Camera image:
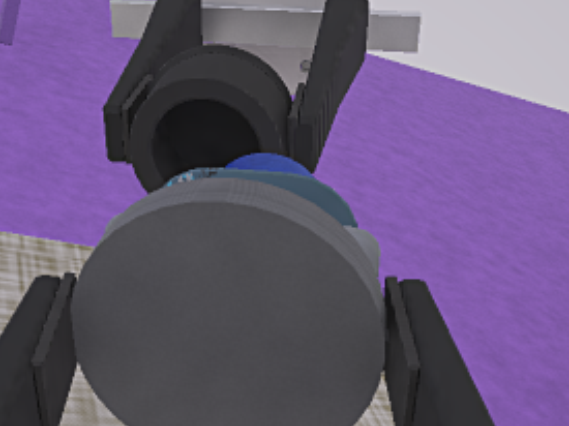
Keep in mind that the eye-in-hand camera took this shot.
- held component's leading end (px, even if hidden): (267, 206)
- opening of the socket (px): (205, 154)
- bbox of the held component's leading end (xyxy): [212, 153, 323, 256]
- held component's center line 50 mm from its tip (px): (232, 319)
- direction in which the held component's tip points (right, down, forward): [0.14, -0.53, 0.83]
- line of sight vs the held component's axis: 26°
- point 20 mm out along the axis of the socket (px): (190, 185)
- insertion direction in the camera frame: [0.12, -0.54, 0.84]
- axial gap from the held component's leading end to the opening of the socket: 26.5 mm
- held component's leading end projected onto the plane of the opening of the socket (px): (279, 163)
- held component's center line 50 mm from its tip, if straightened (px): (236, 320)
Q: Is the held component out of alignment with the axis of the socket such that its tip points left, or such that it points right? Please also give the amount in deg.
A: right, 1°
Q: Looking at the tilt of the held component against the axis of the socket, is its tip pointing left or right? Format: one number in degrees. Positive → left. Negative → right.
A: -1
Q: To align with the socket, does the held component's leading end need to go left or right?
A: left
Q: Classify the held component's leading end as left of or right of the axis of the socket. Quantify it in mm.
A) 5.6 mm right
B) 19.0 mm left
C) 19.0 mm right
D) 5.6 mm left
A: C
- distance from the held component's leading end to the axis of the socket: 19.7 mm
